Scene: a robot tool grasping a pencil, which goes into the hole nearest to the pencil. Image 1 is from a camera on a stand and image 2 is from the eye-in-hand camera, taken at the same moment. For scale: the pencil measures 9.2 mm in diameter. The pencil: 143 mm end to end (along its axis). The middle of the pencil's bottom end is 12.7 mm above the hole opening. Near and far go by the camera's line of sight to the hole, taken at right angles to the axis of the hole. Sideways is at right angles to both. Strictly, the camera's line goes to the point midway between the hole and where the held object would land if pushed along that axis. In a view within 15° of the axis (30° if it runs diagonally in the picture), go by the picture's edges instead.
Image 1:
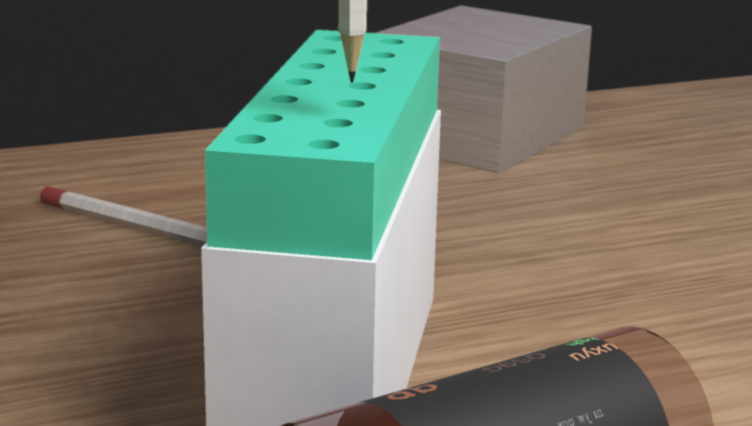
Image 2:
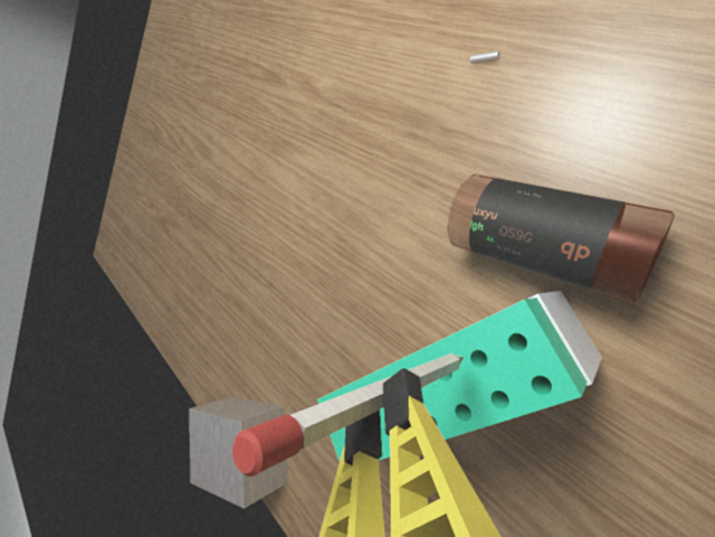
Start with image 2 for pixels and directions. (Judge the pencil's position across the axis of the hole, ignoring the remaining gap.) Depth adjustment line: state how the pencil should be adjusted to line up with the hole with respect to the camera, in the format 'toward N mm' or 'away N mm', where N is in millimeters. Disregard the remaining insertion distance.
toward 2.8 mm
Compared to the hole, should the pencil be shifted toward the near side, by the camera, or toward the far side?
Toward the near side, 2.8 mm.
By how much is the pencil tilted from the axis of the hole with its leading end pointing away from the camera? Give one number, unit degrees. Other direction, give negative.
3
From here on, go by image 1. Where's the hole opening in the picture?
(338, 122)
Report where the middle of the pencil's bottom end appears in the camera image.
(351, 82)
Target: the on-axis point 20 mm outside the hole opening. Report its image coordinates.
(338, 61)
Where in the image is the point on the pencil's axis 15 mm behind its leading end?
(352, 37)
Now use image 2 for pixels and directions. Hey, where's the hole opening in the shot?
(478, 358)
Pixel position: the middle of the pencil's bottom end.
(462, 357)
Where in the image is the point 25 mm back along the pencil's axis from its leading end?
(445, 365)
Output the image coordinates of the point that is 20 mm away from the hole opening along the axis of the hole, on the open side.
(465, 365)
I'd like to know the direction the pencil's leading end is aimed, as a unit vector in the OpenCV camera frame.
[0.55, 0.06, 0.83]
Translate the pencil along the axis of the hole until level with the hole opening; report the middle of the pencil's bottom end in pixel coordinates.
(470, 354)
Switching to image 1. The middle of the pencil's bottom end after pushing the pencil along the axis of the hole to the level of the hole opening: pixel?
(351, 121)
